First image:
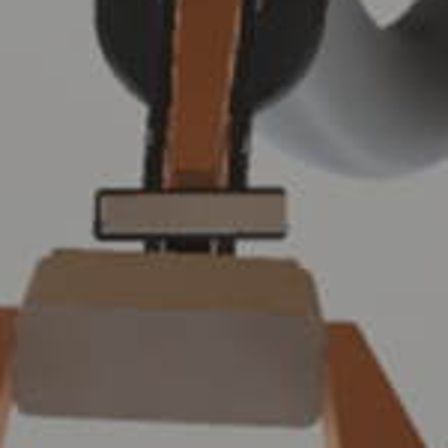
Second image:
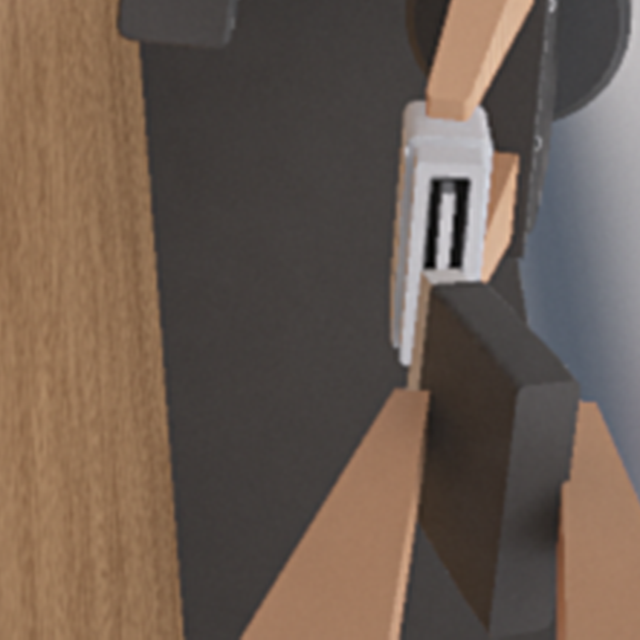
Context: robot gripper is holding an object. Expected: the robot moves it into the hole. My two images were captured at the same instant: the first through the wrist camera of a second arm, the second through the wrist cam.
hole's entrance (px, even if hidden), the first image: [173, 292]
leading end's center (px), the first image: [195, 213]
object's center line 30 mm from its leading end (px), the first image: [181, 215]
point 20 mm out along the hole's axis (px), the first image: [176, 243]
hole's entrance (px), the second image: [442, 266]
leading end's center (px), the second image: [428, 369]
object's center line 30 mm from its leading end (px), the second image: [517, 485]
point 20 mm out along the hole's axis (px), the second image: [448, 330]
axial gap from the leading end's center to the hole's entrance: 26 mm
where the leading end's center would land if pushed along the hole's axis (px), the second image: [423, 281]
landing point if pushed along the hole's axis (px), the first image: [194, 272]
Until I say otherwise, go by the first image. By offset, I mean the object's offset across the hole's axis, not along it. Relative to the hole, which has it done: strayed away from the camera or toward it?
toward
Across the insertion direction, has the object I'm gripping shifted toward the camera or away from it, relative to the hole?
It has shifted toward the camera.
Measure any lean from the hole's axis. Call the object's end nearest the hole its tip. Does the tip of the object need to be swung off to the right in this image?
No.
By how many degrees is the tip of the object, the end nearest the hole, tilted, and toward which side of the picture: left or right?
4.3° to the right
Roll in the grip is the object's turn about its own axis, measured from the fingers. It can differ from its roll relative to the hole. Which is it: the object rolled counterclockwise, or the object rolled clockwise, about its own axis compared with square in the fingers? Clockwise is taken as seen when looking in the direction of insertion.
clockwise
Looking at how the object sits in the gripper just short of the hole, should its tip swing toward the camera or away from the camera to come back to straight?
Its tip should swing 18.1° away from the camera.
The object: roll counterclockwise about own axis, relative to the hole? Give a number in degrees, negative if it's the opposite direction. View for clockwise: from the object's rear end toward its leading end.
-2.6
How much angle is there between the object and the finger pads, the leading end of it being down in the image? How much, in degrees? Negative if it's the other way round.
-25.0
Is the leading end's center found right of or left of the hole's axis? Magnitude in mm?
right, 3 mm
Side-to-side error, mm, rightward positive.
3 mm
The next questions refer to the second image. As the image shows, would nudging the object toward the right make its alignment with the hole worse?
No
